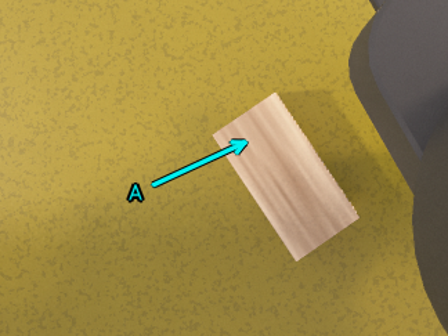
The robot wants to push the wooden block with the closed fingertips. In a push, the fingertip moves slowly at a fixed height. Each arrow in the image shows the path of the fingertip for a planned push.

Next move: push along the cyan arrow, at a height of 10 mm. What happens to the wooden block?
It slides, and turns clockwise by about 15° (seen from above).
